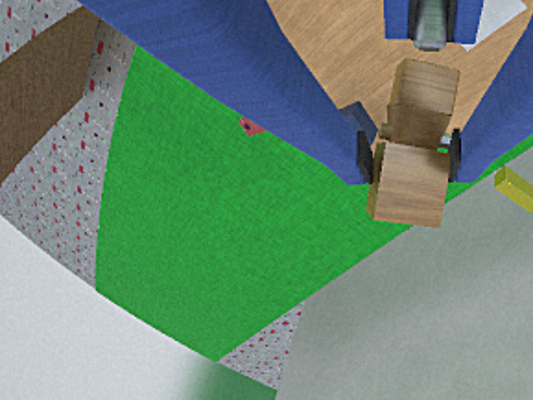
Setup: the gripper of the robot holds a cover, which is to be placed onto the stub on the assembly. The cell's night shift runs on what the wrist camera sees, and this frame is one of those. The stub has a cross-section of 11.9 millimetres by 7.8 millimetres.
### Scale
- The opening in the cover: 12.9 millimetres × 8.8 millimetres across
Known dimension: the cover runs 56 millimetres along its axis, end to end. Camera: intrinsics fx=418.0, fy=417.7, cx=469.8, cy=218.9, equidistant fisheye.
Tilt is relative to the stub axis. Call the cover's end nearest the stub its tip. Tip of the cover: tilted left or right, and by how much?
Right by 7°
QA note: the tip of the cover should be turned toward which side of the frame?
Left
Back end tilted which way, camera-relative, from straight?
Away from the camera.
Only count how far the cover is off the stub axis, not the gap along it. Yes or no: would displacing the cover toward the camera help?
Yes
